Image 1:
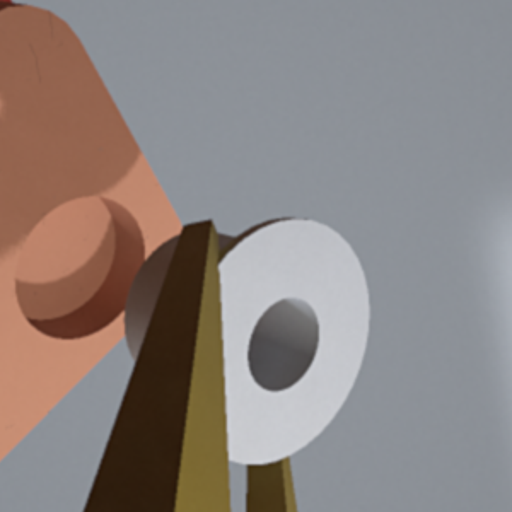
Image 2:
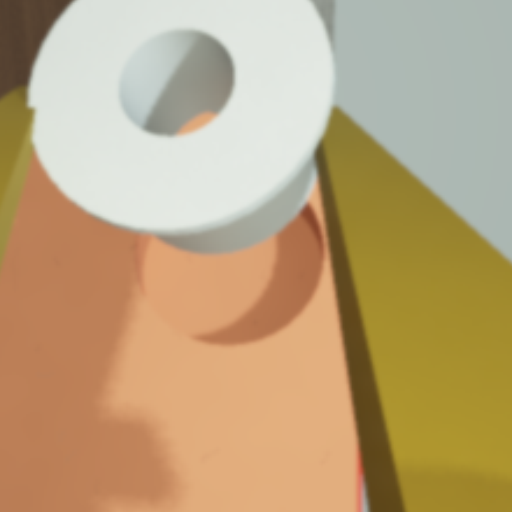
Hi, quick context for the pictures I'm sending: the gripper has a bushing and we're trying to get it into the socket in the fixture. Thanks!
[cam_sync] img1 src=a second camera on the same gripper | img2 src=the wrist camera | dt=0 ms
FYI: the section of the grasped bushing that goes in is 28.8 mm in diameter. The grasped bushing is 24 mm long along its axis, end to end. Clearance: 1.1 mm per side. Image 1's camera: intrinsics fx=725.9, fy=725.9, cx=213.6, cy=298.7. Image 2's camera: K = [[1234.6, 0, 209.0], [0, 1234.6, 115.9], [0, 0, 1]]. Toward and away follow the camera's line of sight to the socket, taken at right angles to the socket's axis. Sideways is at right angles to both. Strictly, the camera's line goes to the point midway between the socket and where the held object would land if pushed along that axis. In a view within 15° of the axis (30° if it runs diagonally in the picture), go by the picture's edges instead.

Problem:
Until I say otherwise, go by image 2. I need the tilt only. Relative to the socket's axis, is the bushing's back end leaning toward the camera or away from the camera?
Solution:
Away

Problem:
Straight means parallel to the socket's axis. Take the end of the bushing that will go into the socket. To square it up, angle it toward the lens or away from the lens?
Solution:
Away from the lens
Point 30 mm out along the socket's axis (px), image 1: (174, 323)

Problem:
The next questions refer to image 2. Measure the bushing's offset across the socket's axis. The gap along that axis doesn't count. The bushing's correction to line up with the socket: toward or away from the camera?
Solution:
Toward

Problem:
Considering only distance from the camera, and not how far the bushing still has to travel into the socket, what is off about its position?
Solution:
It is too far from the camera
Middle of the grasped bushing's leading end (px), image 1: (193, 309)
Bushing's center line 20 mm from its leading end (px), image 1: (267, 338)
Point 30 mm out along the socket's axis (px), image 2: (216, 187)
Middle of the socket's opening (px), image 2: (229, 251)
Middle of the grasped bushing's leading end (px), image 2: (219, 157)
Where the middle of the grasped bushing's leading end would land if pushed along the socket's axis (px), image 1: (99, 257)
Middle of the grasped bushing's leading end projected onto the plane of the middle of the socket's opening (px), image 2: (231, 226)
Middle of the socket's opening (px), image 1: (84, 270)
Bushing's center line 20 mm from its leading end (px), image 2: (184, 95)

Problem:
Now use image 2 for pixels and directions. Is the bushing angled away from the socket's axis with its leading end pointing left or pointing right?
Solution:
Right

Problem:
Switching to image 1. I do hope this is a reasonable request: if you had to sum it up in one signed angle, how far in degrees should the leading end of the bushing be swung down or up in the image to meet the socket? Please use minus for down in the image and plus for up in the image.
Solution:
+5°

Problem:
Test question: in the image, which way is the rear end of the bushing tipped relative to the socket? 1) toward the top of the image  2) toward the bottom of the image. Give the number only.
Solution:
1
